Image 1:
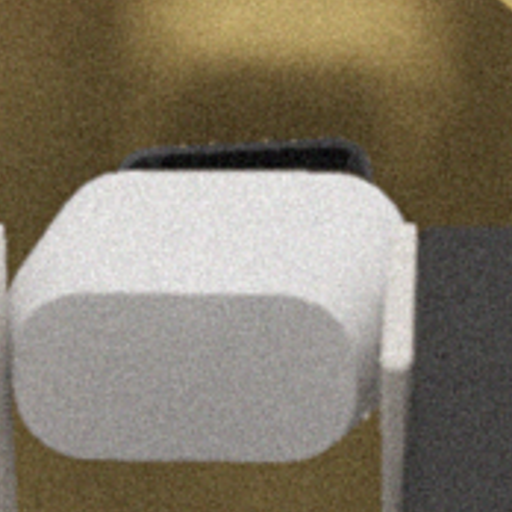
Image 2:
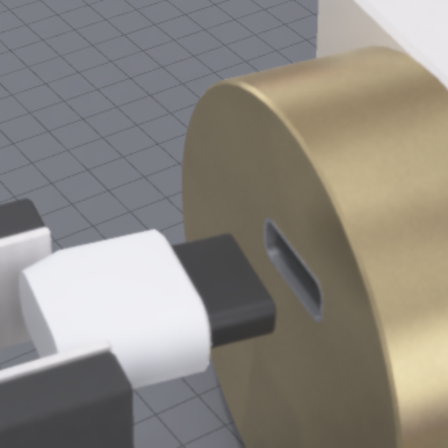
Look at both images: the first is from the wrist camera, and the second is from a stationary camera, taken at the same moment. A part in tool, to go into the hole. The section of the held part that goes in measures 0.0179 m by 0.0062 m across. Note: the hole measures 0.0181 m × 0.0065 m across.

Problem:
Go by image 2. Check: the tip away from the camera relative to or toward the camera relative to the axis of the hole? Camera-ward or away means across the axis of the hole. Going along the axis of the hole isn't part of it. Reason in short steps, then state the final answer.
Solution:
Image 2: tip at (251, 281), hole at (292, 268)
Image 1: tip at (252, 209), hole at (245, 191)
Let g be the gap along the axis, d the offset away from image 2's camera, and s the offset downward in image 2
s ≈ 0.2 mm
In image 2 it looks 6.3 mm out along the axis: 0.94 g + 0.35 d = 6.3
In image 1 it looks 1.1 mm out along the axis: 0.33 g + 0.84 d + 0.42 s = 1.1
Solving: g = 7.3 mm, d = -1.7 mm
Final answer: toward
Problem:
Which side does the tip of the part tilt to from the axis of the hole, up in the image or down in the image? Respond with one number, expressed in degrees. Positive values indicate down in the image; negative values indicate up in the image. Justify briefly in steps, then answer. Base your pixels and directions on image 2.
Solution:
Tip at (251, 281)
30 mm back along its center line: (51, 328)
If it were straight, that would be at (53, 336)
The difference has a component of 8.3 px up in the image
At about 7.3 px/mm, that's 8.3 / 7.3 = 1.1 mm
Its tail end leans asin(1.1 / 30) = 2° that way, so its tip points down in the image
Final answer: 2
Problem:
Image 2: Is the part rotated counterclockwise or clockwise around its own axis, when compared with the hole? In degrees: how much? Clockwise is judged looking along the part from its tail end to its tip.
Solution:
3° clockwise
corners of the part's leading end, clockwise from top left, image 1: (127, 166), (376, 168), (376, 252), (129, 250)
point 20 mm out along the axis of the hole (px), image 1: (215, 288)
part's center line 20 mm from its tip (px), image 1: (213, 305)
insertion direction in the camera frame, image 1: [0.01, -0.21, 0.98]
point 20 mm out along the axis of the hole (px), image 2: (165, 304)
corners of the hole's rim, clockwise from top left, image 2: (266, 216), (321, 288), (320, 323), (265, 250)
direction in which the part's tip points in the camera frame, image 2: [0.94, -0.18, 0.29]
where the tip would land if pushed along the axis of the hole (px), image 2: (296, 268)
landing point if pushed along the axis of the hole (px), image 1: (261, 178)
